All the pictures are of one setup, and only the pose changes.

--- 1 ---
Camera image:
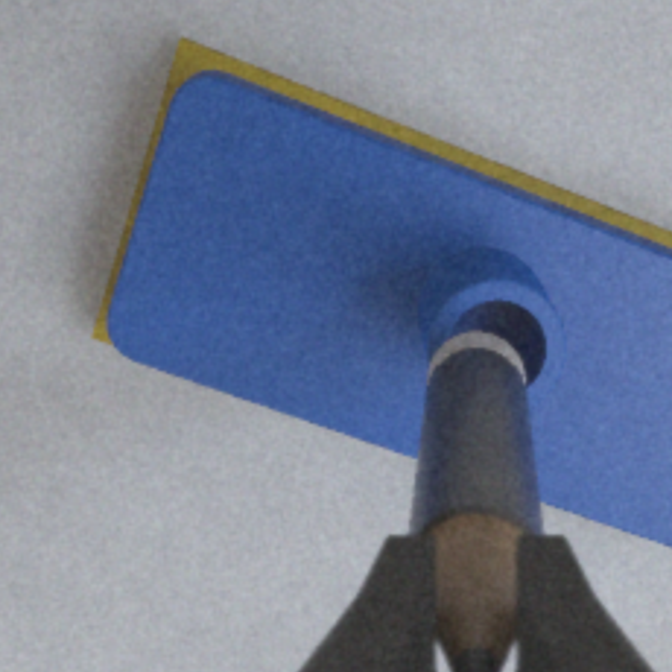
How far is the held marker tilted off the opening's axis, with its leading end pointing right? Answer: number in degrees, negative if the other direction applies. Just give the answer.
4
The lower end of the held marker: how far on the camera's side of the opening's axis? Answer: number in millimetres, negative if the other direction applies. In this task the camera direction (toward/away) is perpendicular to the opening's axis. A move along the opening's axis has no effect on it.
-3.3
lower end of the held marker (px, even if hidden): (476, 379)
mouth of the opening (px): (496, 350)

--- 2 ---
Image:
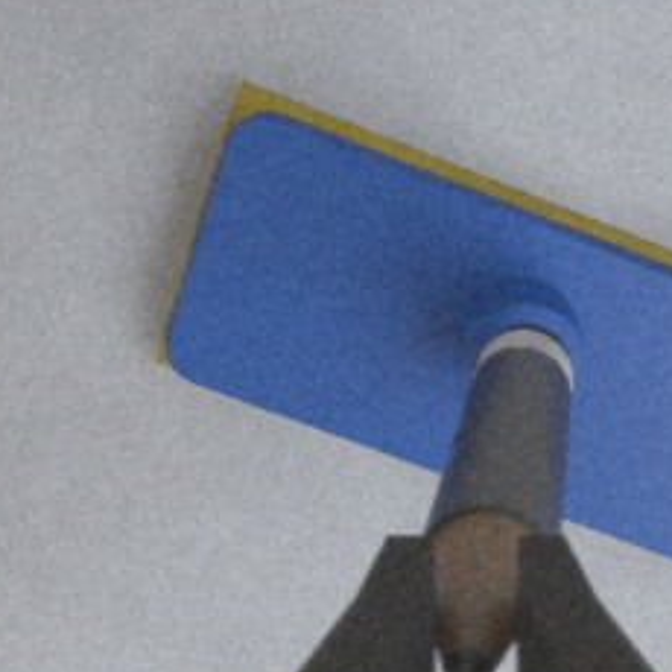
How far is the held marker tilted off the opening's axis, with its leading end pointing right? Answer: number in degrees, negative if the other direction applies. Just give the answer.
4
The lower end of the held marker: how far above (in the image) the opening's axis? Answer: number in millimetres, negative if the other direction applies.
1.7
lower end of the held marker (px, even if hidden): (524, 377)
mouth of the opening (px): (523, 371)

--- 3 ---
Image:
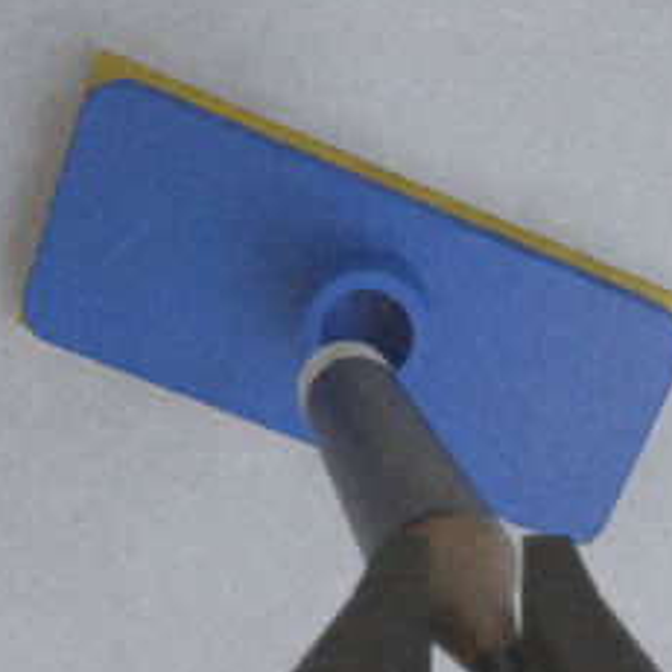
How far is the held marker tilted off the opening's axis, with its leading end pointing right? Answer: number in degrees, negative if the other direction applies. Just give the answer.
-9
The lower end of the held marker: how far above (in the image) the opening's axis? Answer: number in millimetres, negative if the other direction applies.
-3.7
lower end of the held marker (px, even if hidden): (345, 388)
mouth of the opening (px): (367, 336)

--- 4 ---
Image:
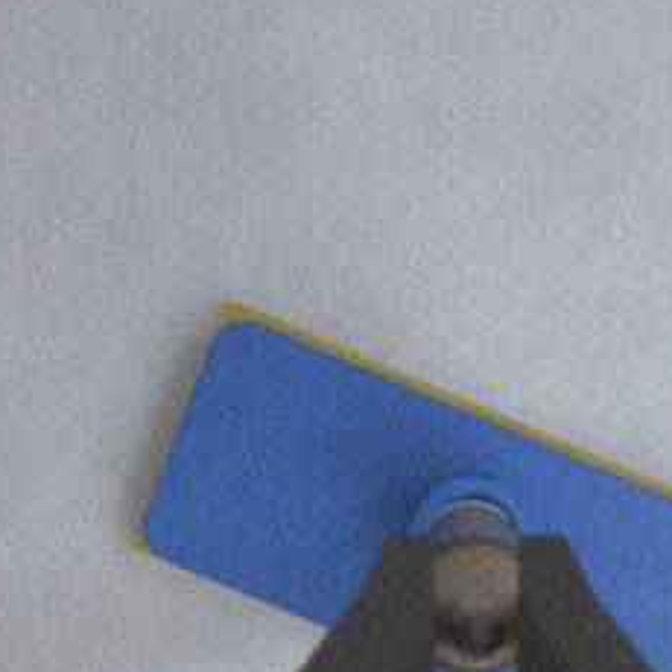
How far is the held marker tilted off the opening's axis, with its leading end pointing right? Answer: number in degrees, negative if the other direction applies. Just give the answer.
0
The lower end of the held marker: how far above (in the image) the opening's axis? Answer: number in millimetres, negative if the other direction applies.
0.1
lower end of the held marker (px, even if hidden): (470, 547)
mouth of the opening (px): (472, 538)

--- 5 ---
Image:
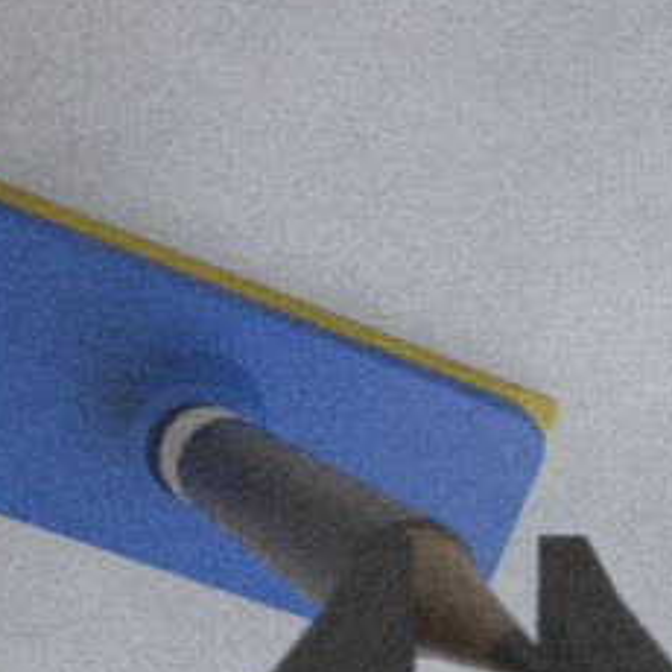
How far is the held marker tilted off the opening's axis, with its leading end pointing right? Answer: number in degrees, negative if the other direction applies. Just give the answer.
-16
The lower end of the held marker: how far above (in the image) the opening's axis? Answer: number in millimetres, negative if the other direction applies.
0.1
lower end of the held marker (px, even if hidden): (208, 455)
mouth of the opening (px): (196, 452)

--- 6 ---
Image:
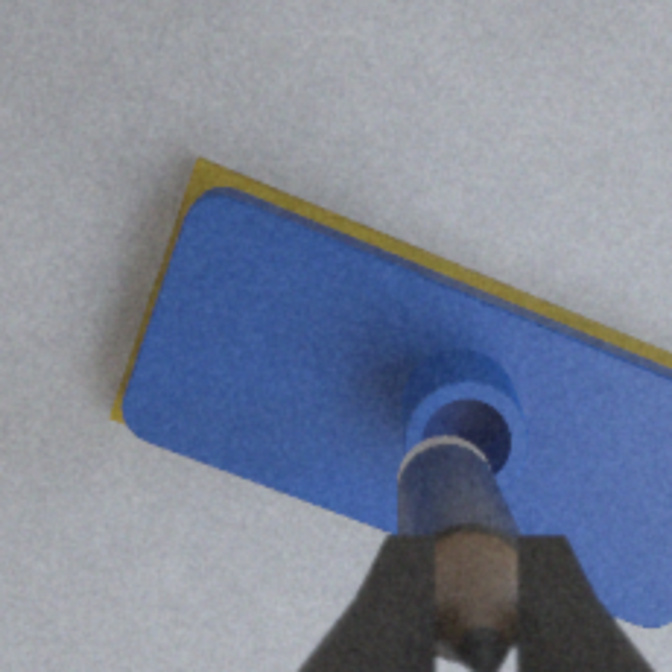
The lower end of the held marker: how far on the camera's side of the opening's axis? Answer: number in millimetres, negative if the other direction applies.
1.4
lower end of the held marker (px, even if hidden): (444, 483)
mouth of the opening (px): (466, 442)

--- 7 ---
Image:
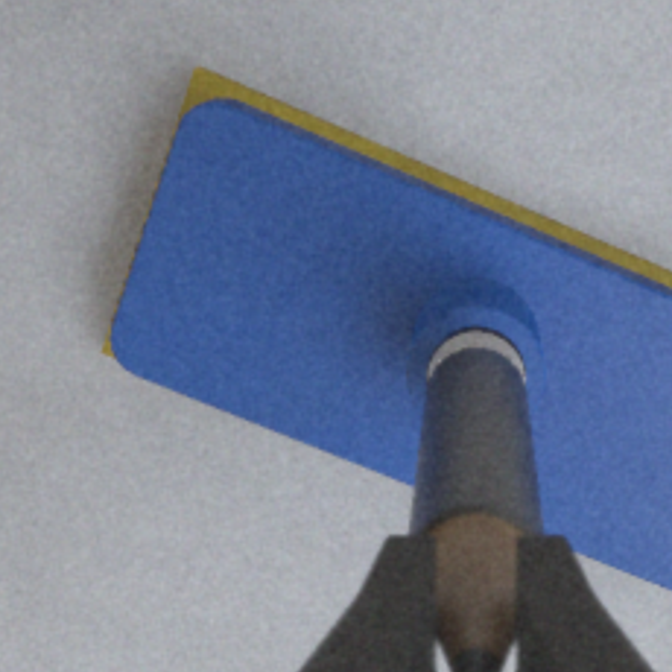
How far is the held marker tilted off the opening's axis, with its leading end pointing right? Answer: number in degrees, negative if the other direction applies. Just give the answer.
0
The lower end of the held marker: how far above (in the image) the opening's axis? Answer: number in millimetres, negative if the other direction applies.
0.0
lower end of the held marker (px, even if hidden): (476, 379)
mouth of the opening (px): (476, 376)

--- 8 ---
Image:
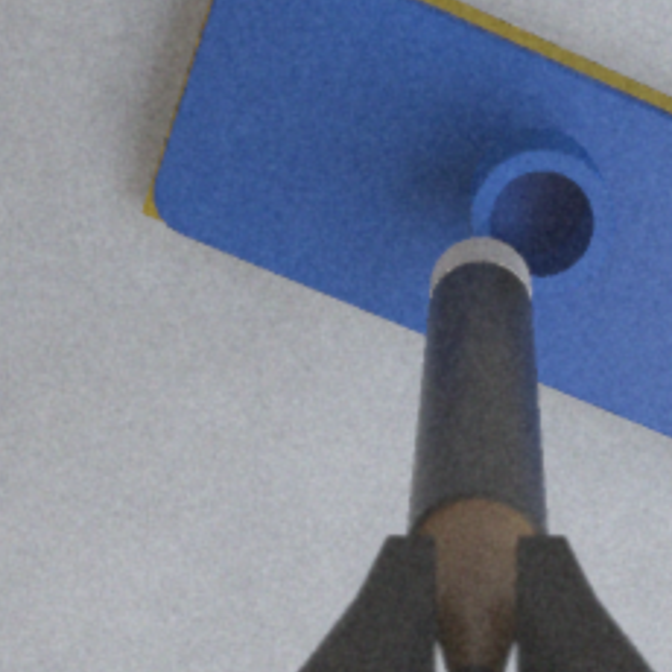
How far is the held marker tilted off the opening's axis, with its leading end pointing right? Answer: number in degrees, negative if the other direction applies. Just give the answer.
0
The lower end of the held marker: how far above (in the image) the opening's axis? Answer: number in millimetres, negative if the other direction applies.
-9.8
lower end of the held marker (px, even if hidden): (480, 285)
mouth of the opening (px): (541, 224)
